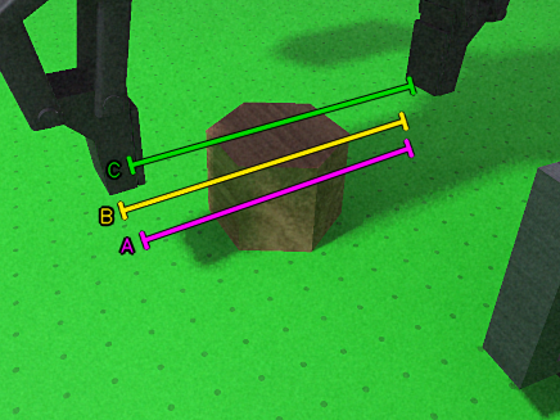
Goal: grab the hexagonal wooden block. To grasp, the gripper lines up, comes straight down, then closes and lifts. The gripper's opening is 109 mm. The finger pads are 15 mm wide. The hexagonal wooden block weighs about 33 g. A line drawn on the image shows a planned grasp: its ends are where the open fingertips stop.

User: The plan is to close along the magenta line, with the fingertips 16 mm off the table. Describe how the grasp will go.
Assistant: It's held firmly, and lifts cleanly.
